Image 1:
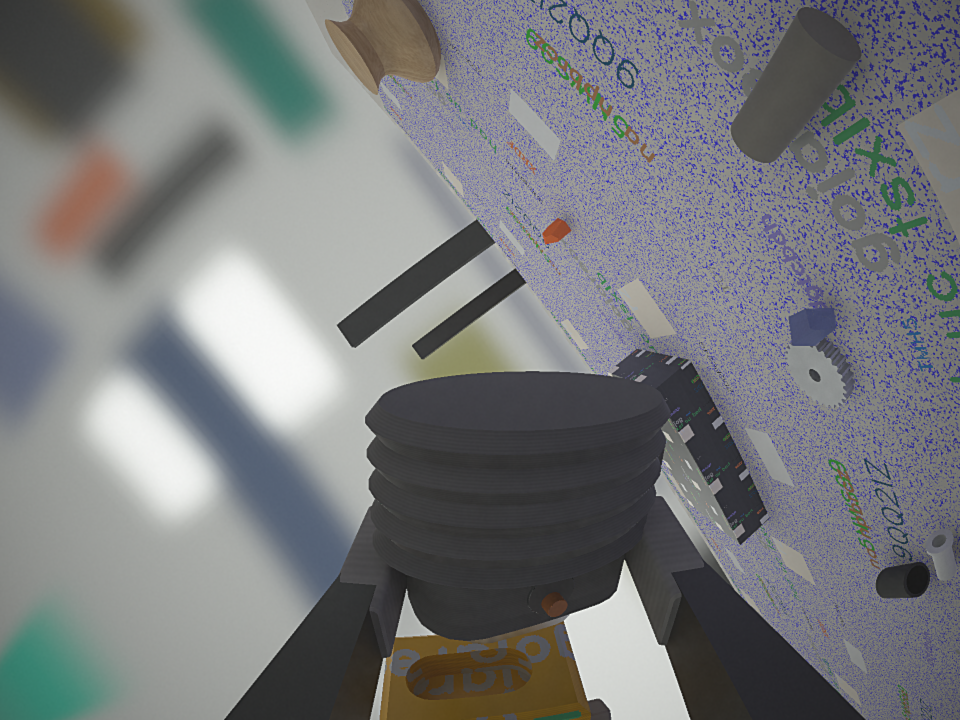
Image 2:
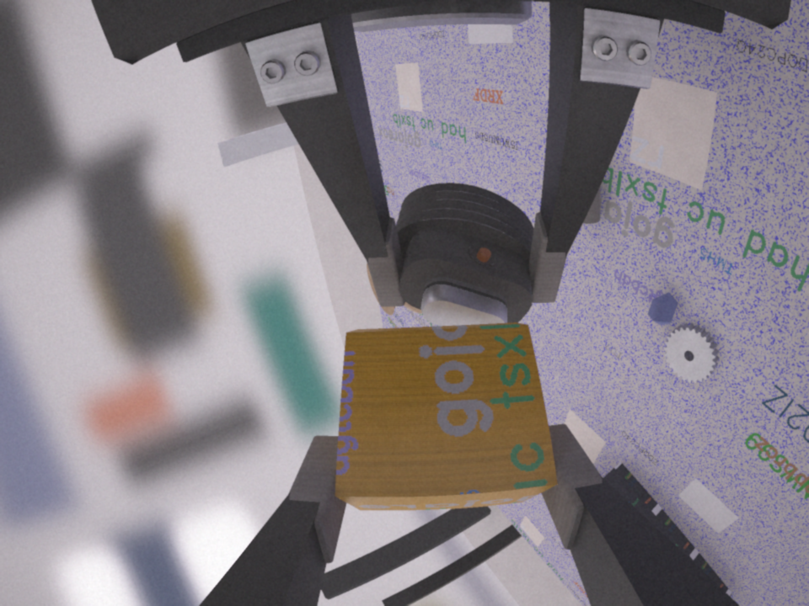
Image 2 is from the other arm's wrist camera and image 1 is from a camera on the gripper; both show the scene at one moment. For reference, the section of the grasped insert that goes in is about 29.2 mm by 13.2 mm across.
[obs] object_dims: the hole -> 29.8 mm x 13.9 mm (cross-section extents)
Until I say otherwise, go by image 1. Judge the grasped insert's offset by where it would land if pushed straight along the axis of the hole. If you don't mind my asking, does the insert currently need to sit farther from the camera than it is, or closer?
closer
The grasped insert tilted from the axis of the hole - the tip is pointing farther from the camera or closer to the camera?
Closer
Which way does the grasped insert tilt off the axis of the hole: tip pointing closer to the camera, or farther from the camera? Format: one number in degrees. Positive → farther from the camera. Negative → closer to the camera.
-3
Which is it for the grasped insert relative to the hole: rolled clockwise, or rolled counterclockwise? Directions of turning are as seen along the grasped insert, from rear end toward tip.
Counterclockwise
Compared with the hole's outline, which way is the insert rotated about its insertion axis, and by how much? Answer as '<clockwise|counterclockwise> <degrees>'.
counterclockwise 18
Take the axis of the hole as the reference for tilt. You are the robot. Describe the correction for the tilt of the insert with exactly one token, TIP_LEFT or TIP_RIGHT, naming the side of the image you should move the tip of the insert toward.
TIP_RIGHT
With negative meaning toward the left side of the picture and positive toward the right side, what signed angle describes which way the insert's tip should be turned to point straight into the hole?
+9°
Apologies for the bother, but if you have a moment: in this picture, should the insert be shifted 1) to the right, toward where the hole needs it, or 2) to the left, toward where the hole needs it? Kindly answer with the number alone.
2
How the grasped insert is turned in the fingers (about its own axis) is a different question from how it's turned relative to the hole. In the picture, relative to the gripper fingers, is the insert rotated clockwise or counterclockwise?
It's rotated counterclockwise.
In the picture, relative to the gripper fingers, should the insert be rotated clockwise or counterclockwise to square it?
It should be rotated clockwise.
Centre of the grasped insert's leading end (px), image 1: (513, 615)
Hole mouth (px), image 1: (468, 673)
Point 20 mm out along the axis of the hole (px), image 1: (455, 621)
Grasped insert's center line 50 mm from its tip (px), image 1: (532, 402)
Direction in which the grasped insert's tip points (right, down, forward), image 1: [-0.04, 0.98, 0.19]
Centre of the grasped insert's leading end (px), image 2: (464, 320)
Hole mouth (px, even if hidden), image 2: (429, 350)
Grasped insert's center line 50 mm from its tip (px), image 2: (469, 224)
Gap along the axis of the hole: 14 mm
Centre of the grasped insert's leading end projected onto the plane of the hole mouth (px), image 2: (469, 357)
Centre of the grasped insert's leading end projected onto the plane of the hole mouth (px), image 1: (517, 650)
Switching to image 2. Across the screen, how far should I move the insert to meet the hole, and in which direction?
12 mm to the left
